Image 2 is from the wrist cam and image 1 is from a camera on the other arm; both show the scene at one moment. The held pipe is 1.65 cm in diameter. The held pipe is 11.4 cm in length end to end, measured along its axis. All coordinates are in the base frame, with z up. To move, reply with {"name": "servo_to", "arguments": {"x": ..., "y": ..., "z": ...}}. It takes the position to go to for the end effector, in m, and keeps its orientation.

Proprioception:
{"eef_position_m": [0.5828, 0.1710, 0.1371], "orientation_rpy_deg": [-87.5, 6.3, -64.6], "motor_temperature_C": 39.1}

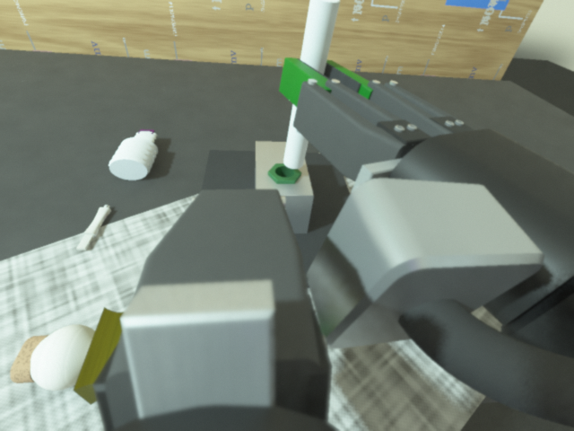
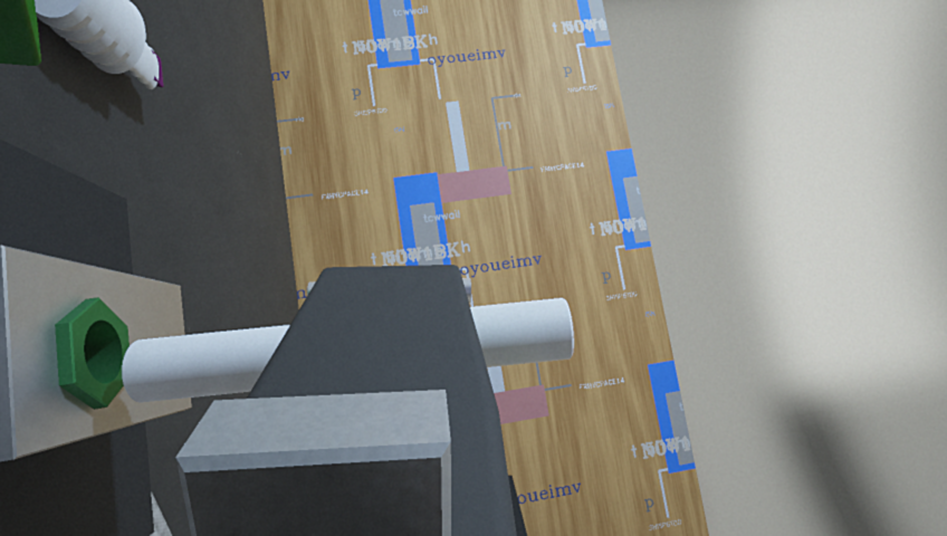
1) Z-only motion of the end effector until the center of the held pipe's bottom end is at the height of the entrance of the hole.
{"name": "servo_to", "arguments": {"x": 0.5828, "y": 0.1710, "z": 0.1284}}
